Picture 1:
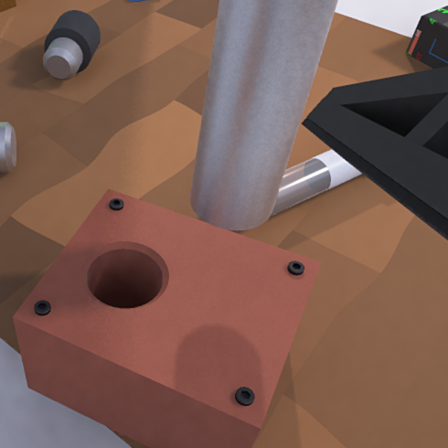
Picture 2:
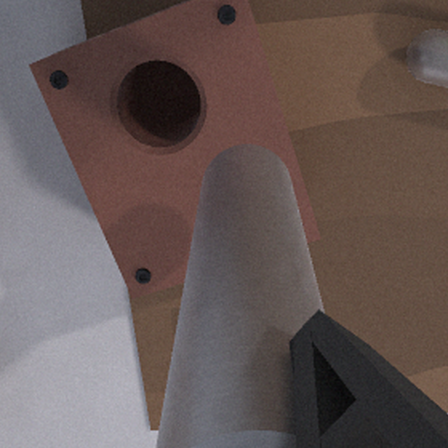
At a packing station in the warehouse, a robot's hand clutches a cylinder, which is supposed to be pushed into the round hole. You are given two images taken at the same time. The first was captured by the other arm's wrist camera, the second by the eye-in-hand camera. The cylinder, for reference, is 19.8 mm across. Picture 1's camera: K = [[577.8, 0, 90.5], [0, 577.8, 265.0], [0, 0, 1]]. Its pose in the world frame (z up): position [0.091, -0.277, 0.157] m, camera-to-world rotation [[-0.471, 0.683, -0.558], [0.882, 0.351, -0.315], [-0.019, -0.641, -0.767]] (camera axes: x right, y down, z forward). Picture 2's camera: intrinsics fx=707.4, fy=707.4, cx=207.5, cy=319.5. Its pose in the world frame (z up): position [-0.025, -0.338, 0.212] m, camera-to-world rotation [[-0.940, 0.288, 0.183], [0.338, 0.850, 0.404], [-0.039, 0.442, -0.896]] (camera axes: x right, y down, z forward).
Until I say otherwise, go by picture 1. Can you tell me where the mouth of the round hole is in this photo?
(124, 273)

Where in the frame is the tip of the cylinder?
(229, 206)

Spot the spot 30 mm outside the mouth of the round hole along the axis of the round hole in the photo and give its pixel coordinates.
(128, 190)

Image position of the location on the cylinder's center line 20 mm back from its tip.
(245, 140)

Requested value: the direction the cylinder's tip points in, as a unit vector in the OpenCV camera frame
[0.02, 0.64, 0.77]

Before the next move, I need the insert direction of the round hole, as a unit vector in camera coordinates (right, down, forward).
[0.02, 0.64, 0.77]

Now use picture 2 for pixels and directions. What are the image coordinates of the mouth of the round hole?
(158, 106)

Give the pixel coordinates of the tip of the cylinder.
(246, 186)

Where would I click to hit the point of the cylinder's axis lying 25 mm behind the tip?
(247, 222)

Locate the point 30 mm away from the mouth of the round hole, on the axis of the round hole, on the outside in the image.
(142, 131)

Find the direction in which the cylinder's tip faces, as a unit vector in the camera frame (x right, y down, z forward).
[0.04, -0.44, 0.90]

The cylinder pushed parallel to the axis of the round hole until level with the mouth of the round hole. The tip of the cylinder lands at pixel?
(245, 164)

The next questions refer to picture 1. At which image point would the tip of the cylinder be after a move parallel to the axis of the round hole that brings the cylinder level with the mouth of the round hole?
(217, 261)

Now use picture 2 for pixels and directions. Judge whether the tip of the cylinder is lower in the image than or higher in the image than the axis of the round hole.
lower

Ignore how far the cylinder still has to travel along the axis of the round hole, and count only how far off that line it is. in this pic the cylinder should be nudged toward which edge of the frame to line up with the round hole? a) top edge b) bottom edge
a
